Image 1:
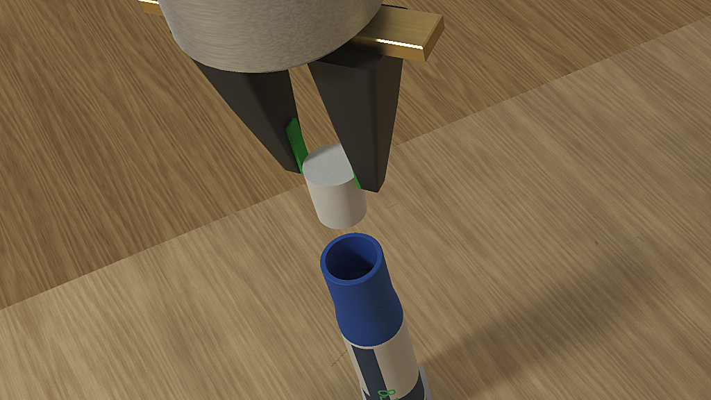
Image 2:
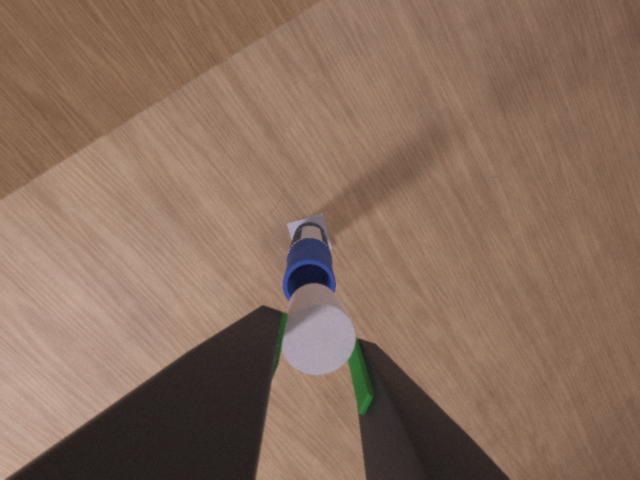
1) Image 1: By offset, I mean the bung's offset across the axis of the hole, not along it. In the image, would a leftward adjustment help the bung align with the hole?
Yes
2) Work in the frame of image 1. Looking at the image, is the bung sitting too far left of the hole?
No
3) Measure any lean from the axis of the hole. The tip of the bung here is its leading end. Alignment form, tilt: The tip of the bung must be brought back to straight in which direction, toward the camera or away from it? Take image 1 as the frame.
The tip must be brought back 2° away from the camera.
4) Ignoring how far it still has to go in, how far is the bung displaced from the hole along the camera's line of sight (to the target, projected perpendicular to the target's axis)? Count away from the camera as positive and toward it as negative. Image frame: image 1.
+1.3 mm
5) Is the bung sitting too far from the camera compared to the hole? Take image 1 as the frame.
Yes
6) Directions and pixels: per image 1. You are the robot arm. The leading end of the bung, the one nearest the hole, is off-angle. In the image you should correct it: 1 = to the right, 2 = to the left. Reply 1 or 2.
1
